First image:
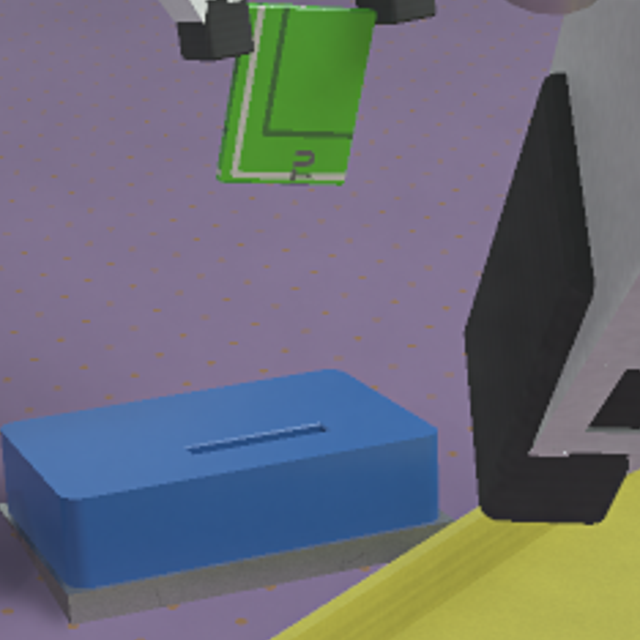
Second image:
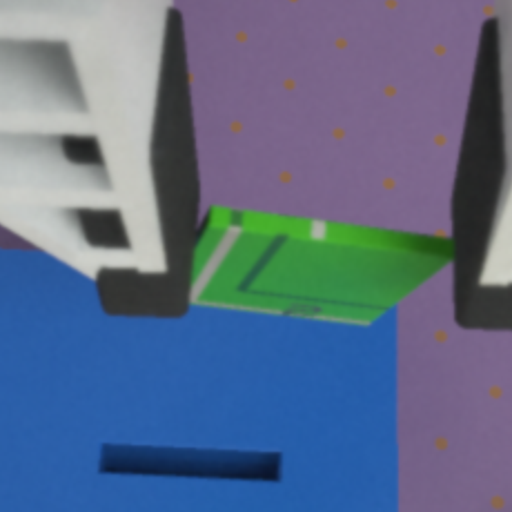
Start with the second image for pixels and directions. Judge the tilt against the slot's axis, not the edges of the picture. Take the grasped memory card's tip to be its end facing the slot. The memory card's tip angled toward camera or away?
away
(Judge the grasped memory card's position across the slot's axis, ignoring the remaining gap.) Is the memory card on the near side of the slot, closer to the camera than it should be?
No
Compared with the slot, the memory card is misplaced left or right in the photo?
Right
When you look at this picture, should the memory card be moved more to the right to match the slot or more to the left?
left
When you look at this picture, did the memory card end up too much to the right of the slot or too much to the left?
right
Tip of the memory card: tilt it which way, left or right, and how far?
9° to the right
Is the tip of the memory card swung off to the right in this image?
No.
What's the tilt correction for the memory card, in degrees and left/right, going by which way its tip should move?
9° right
